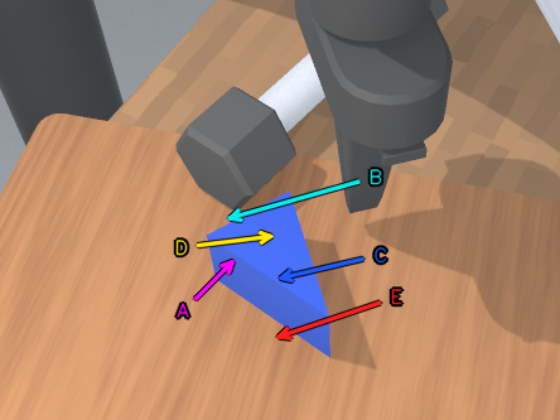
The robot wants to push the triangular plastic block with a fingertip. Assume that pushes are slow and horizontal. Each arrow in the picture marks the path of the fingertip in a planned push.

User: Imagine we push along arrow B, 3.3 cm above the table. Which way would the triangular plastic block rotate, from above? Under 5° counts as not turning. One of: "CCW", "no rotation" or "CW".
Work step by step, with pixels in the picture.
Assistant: The push goes from [358, 181] to [230, 218].
In the picture, it goes mostly left.
The center of mass is at [276, 268]. Projected to the push's height, it's at [275, 253].
The push's line passes above the center of mass.
Pushing left, above the center of mass, turns it counterclockwise.
Answer: CCW
